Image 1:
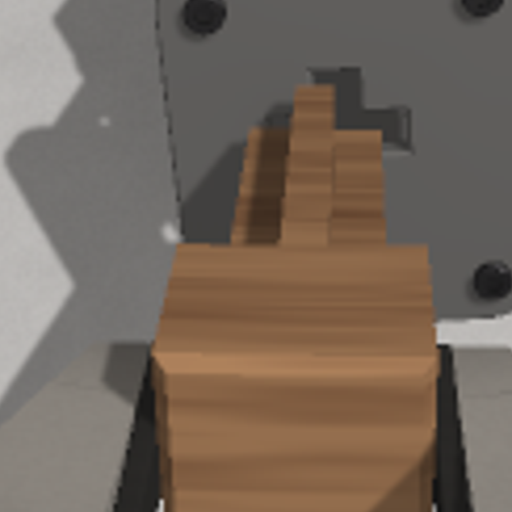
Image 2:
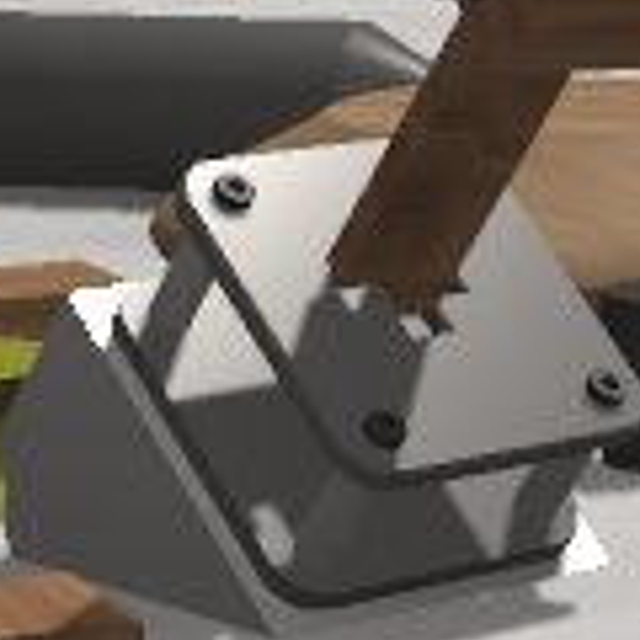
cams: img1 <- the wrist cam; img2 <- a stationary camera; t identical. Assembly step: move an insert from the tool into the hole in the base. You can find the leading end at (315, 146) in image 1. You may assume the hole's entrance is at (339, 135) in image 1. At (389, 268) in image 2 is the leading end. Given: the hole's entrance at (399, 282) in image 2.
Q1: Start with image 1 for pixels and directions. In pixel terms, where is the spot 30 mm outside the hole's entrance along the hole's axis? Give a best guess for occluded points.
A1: (335, 269)
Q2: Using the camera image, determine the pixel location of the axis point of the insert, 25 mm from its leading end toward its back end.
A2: (308, 259)
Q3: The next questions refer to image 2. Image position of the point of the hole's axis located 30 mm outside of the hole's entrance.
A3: (507, 89)
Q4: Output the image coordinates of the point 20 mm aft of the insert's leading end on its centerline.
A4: (461, 140)
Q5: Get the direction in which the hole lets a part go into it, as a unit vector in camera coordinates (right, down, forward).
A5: [-0.49, 0.69, 0.53]
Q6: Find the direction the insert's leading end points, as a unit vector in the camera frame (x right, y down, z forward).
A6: [-0.49, 0.69, 0.53]
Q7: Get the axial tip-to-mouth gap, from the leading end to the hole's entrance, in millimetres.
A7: 2.7
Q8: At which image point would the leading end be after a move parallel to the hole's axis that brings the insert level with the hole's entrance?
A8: (380, 285)
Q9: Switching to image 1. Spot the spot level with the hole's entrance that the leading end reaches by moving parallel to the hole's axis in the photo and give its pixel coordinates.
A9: (315, 136)
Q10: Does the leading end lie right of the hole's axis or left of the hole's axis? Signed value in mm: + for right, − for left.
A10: -2.5
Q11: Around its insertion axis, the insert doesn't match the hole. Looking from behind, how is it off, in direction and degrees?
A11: Clockwise by 4°
